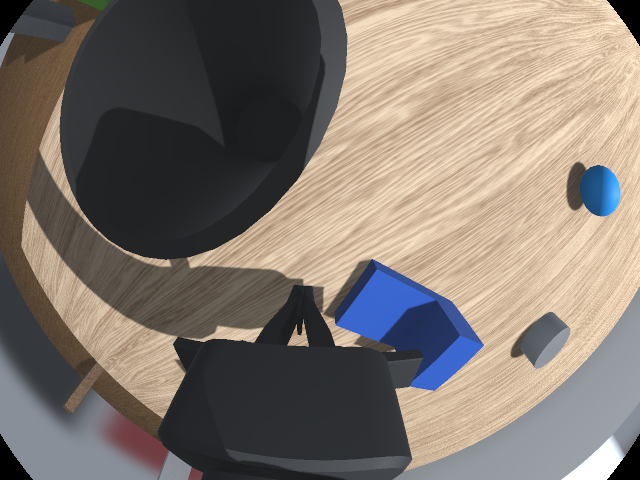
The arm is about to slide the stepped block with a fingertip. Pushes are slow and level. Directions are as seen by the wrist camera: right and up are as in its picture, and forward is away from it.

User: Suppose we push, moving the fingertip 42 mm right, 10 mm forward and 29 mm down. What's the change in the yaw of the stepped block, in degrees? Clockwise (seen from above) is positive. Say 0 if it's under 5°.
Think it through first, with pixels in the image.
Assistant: The push goes from [303, 294] to [365, 331].
In the image, it goes mostly right.
The center of mass is at [417, 329]. Projected to the push's height, it's at [413, 322].
The push's line passes below the center of mass.
Pushing right, below the center of mass, turns it counterclockwise.
Answer: -18
